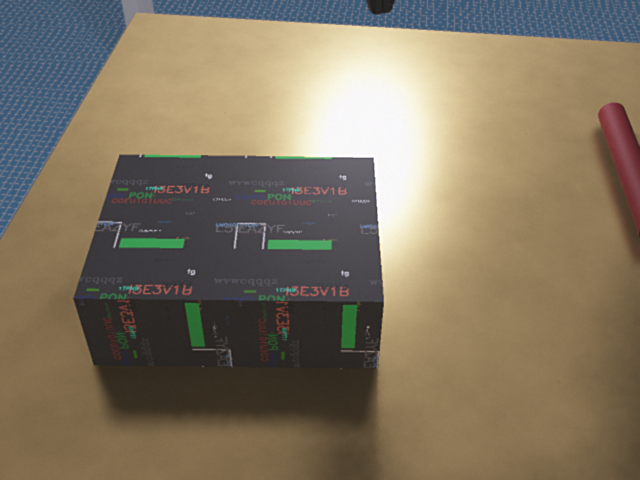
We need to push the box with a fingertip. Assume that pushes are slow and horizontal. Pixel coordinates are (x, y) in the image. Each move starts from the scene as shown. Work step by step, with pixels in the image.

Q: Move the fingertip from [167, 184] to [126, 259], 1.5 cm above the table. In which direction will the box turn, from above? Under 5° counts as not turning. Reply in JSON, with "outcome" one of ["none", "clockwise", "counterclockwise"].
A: Center of mass: [241, 255]
Looking along the push, its line passes 9.7 cm right of the center of mass.
Pushing on the right turns it counterclockwise.
Answer: {"outcome": "counterclockwise"}

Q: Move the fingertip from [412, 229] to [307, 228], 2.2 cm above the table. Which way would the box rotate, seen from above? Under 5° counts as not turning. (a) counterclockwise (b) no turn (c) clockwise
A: Center of mass: [241, 255]
Looking along the push, its line passes 4.8 cm right of the center of mass.
Pushing on the right turns it counterclockwise.
Answer: a

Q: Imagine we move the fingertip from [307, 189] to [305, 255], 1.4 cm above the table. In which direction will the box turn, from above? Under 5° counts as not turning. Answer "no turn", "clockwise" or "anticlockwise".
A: Center of mass: [241, 255]
Looking along the push, its line passes 4.9 cm left of the center of mass.
Pushing on the left turns it clockwise.
Answer: clockwise

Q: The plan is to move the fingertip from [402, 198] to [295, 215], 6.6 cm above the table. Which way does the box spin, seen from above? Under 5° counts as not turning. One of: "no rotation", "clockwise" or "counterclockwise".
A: Center of mass: [241, 255]
Looking along the push, its line passes 0.3 cm right of the center of mass.
That leaves almost no lever to turn it.
Answer: no rotation
